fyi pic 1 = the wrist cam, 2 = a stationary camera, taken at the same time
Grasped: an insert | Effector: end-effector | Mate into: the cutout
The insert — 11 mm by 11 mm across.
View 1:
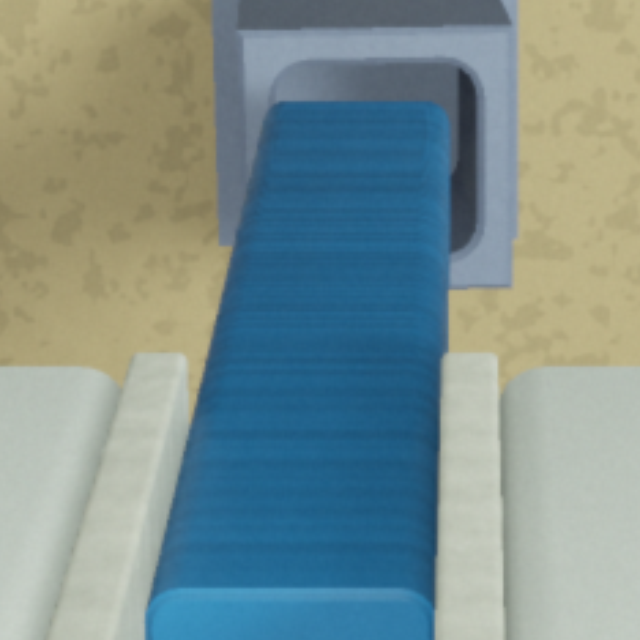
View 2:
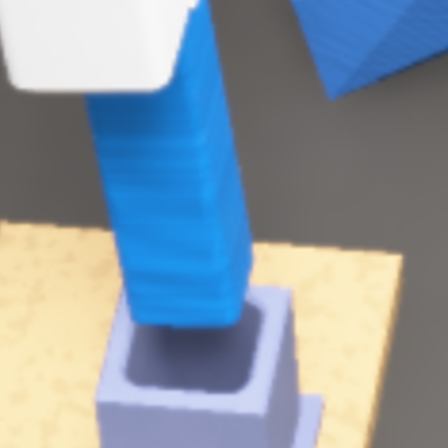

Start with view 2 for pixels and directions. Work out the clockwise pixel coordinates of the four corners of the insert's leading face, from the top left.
(148, 251), (257, 252), (238, 328), (127, 327)
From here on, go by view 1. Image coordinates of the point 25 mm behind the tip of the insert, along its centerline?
(336, 362)
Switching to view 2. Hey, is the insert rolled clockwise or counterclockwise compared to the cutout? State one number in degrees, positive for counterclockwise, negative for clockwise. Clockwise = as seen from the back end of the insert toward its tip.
0
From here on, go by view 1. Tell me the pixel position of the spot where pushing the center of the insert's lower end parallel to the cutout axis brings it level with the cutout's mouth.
(354, 162)
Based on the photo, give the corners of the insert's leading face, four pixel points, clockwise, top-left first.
(262, 98), (449, 98), (450, 271), (267, 271)
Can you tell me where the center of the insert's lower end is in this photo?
(357, 186)
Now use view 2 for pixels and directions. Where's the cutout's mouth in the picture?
(193, 340)
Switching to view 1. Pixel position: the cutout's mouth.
(377, 163)
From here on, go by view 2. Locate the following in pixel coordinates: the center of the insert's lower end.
(193, 289)
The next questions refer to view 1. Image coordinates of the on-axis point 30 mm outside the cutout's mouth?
(401, 315)
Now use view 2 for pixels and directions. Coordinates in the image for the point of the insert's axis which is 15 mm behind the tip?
(169, 170)
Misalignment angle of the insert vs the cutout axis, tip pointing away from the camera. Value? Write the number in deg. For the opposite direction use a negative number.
-6
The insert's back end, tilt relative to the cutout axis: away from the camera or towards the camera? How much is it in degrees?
6° away
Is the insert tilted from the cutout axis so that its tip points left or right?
right
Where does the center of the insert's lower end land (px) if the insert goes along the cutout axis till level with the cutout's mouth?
(197, 330)
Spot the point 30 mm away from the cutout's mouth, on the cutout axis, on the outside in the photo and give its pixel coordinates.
(171, 119)
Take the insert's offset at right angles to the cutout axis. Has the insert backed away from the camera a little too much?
Yes
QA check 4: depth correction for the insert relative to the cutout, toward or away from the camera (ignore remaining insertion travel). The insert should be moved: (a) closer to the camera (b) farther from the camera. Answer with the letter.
a
